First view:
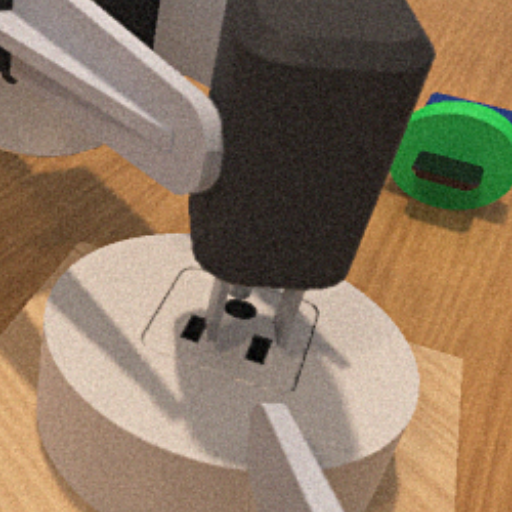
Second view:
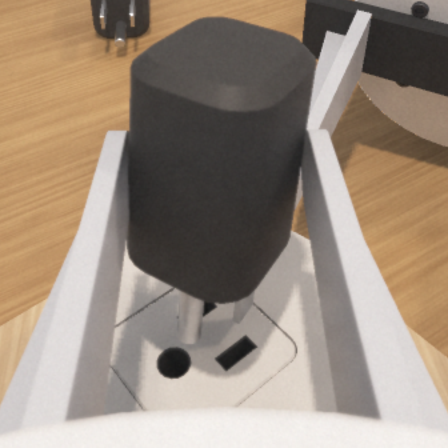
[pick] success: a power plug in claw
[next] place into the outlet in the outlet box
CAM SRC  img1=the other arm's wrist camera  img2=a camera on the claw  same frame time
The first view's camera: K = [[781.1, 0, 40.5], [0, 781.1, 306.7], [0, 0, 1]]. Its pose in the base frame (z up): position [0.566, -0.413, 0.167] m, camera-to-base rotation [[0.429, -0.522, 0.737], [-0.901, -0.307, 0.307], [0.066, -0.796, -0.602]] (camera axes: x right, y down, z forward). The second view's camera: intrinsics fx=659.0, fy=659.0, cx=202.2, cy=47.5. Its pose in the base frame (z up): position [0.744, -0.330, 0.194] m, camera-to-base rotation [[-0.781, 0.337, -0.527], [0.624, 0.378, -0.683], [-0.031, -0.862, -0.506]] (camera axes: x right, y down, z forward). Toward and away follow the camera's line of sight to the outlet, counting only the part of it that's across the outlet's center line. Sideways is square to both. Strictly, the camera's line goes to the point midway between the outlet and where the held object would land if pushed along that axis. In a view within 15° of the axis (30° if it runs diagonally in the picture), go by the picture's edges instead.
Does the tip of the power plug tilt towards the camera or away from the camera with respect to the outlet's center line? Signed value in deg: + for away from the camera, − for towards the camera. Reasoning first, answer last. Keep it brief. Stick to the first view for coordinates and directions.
If it were straight, the power plug would be seen about 55° from end-on
It's seen about 47° from end-on
Its upper end leans 55 - 47 = 8° towards the camera, so its tip points away from the camera
So: 8
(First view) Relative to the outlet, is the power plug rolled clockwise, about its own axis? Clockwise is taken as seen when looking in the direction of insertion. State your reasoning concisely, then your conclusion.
Across its tip, its midline runs from (204, 311) to (278, 316)
Matched to the outlet, that would run from (205, 302) to (278, 326)
So it's rolled about 21° counterclockwise
So: No
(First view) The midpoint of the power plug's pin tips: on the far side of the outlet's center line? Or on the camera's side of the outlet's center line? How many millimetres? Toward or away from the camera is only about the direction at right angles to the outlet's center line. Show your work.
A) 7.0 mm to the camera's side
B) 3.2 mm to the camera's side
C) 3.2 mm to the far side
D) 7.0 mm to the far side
The first view: tip at (241, 313), outlet at (232, 324)
The second view: tip at (203, 316), outlet at (196, 345)
Let g be the gap along the axis, d the offset away from the first view's camera, and s the offset to the right in the first view
s ≈ 1.0 mm
In the first view it looks 2.3 mm out along the axis: 0.81 g + 0.59 d = 2.3
In the second view it looks 5.3 mm out along the axis: 0.58 g - 0.53 d + 0.62 s = 5.3
Solving: g = 5.2 mm, d = -3.2 mm
So: B
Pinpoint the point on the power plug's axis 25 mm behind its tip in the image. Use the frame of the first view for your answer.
(271, 209)
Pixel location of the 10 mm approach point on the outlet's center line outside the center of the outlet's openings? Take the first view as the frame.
(244, 283)
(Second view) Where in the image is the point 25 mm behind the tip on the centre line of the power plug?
(212, 219)
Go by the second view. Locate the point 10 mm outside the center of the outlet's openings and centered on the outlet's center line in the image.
(195, 313)
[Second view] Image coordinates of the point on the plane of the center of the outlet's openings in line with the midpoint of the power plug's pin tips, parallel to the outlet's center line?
(204, 333)
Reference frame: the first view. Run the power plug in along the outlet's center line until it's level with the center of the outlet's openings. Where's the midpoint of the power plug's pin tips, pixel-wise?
(235, 334)
